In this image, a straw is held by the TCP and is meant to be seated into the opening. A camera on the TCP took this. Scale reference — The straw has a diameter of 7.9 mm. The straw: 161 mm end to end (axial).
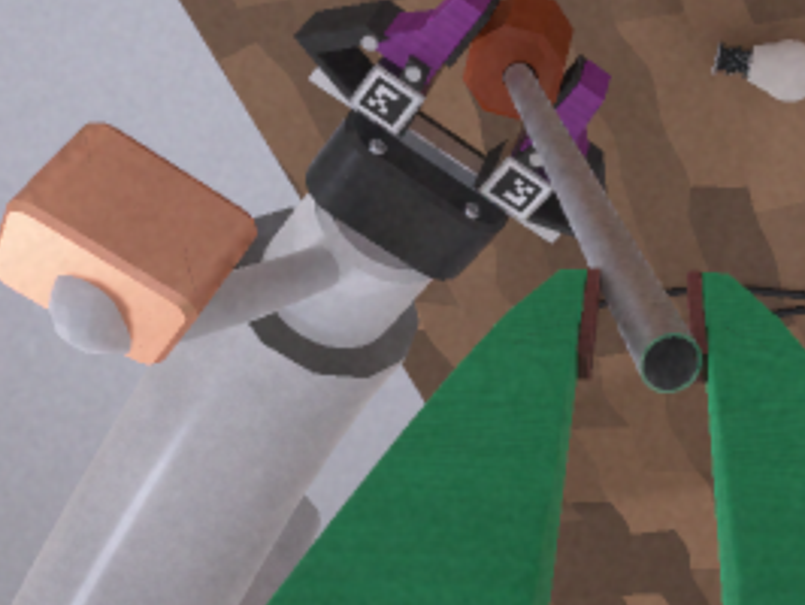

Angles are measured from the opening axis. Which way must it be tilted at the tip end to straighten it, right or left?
right
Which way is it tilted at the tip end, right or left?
left
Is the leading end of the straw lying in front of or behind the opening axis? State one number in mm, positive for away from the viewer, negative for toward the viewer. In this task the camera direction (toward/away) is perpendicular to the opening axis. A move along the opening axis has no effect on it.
-2
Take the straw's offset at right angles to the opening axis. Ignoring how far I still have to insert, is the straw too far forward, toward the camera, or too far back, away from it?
It's too far forward.
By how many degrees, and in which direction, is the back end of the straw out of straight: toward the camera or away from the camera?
13.8°, toward the camera
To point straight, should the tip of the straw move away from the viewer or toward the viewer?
toward
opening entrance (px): [520, 78]
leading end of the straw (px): [518, 77]
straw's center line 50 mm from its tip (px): [543, 124]
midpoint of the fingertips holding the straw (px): [644, 280]
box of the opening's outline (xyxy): [502, 61, 538, 94]
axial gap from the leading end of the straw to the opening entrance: 4 mm
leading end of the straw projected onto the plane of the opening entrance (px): [520, 72]
